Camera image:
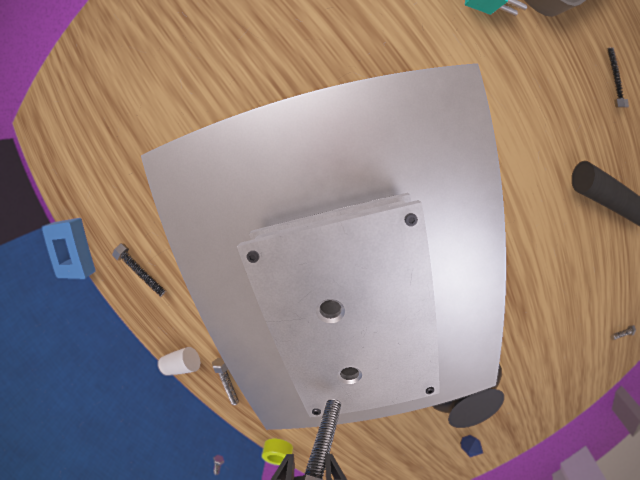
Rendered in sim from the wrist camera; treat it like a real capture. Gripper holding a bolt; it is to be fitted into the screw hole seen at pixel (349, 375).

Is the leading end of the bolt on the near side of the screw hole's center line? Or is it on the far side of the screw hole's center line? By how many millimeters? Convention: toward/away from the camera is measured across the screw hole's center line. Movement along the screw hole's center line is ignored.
far side, 12.4 mm
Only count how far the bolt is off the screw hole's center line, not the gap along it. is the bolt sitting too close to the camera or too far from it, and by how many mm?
too far from the camera, 12.4 mm
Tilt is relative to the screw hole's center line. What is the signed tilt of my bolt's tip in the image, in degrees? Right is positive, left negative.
10°
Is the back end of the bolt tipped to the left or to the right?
left
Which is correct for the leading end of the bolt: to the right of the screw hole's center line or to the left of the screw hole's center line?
left
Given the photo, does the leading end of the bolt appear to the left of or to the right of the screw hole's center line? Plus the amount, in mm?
left, 7.9 mm
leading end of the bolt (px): (334, 403)
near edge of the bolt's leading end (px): (334, 398)
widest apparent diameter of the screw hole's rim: 19 px
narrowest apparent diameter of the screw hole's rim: 13 px
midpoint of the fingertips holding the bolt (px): (309, 459)
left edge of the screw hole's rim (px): (340, 376)
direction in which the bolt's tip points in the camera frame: [0.22, -0.28, 0.93]
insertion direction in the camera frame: [0.04, -0.29, 0.96]
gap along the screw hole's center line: 8.0 mm
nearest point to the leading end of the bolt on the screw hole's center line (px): (350, 387)
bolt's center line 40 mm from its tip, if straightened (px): (332, 472)
